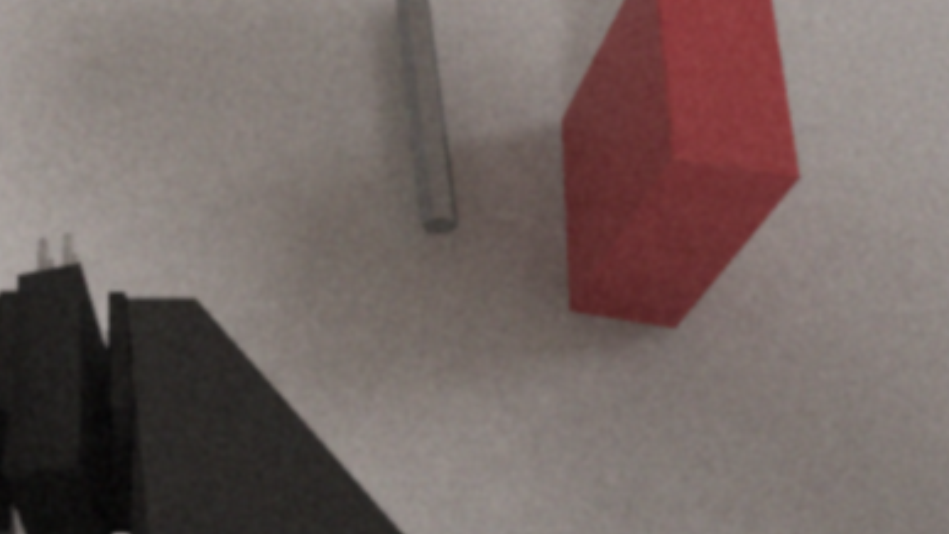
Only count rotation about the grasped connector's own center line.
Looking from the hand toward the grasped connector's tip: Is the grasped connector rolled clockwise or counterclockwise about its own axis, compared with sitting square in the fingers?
Counterclockwise
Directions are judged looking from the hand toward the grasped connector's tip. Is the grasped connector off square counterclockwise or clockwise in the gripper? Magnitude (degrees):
15° counterclockwise
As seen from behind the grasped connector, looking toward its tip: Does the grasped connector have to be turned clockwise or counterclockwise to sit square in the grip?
Clockwise
